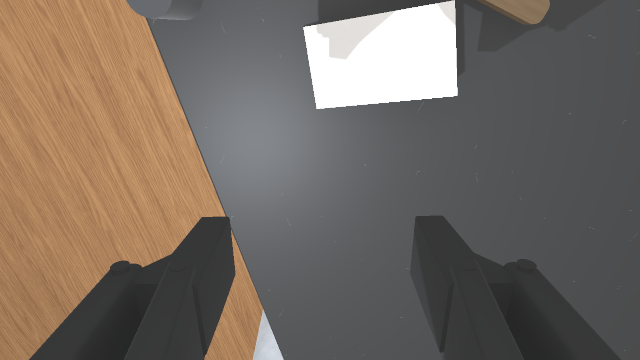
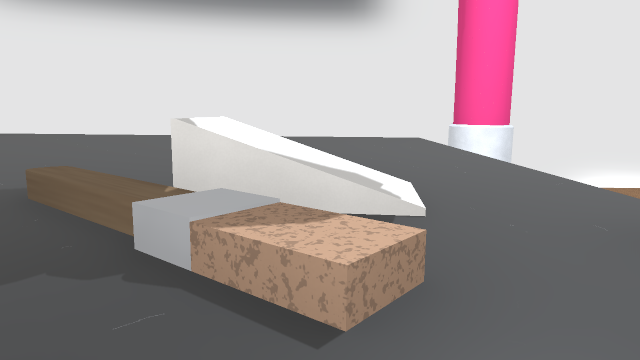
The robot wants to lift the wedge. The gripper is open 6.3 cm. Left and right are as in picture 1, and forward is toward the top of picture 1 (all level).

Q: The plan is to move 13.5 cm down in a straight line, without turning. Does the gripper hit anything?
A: No.
